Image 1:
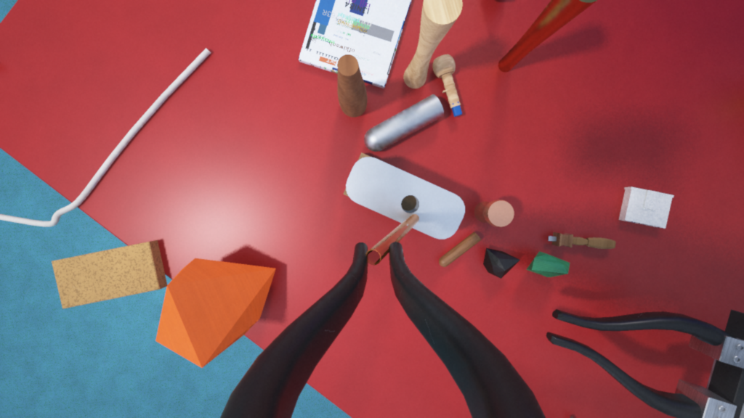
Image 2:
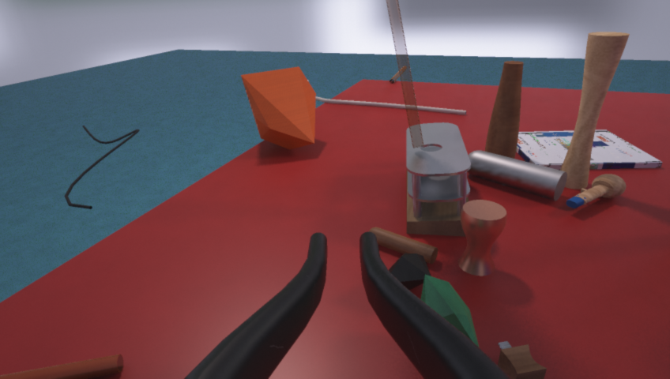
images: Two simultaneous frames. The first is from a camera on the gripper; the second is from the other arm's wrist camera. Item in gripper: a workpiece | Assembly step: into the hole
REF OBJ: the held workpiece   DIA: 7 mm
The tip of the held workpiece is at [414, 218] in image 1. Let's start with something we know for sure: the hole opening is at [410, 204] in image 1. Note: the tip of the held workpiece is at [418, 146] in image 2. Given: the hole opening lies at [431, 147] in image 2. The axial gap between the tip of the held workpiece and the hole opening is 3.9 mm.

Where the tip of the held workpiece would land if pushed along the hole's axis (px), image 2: [418, 152]
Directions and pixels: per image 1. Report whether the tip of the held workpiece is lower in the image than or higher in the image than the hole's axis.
Lower
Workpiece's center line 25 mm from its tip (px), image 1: [408, 224]
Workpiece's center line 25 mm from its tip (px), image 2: [411, 107]
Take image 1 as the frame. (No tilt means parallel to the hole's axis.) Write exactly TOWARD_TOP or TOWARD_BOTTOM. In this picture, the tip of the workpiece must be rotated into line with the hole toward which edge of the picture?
TOWARD_BOTTOM
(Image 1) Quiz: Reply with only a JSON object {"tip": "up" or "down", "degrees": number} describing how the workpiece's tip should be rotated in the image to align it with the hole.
{"tip": "down", "degrees": 2}
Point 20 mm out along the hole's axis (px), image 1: [413, 206]
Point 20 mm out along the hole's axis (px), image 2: [430, 117]
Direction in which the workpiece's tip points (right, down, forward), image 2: [0.21, 0.96, 0.18]
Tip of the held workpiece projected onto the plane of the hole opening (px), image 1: [414, 217]
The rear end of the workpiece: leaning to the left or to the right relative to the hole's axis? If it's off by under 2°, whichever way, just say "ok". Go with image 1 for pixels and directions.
Left
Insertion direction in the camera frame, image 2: [0.12, 0.89, 0.44]
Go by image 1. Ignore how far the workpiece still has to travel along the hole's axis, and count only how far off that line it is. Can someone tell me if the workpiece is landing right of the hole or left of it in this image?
It's landing right of it.
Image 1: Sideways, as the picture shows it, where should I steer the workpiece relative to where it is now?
Further left
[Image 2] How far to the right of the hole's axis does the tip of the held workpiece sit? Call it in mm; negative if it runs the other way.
-8.0
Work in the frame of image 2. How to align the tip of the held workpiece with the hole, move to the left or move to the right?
Right
